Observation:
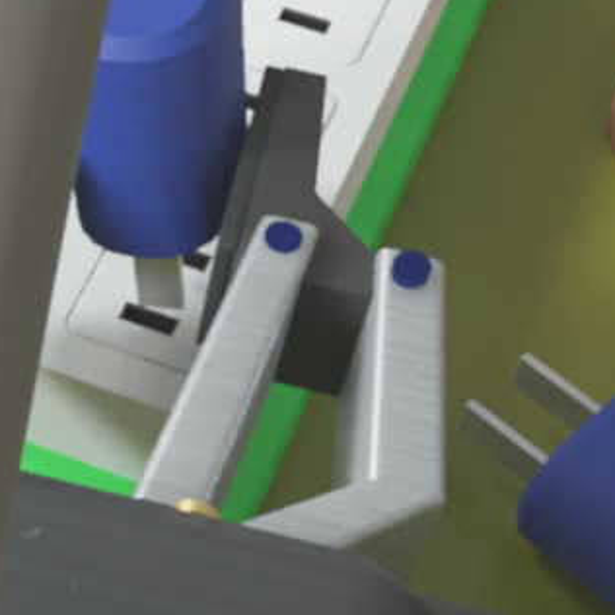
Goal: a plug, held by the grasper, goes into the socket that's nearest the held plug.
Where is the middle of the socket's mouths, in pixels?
[165, 286]

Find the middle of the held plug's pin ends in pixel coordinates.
[171, 272]

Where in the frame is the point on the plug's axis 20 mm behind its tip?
[162, 165]

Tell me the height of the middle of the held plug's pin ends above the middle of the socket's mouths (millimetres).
5.5

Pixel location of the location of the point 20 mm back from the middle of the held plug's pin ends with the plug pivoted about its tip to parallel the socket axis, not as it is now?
[184, 172]

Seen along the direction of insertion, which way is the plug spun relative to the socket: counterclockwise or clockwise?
It's spun counterclockwise.

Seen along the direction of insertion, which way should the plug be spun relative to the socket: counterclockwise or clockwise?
It should be spun clockwise.

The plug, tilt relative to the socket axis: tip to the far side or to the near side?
Near side

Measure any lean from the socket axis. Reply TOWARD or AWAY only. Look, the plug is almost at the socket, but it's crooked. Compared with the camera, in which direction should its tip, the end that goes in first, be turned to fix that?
AWAY

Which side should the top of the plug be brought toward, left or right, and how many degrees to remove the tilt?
Right, 9°

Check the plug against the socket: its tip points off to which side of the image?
Right

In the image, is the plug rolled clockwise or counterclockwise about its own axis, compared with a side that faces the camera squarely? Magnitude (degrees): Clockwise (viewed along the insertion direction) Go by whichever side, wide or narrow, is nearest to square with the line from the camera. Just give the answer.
16° clockwise

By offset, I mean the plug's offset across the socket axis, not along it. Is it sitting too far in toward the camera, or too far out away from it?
Too far in toward the camera

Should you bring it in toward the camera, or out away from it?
Out away from it
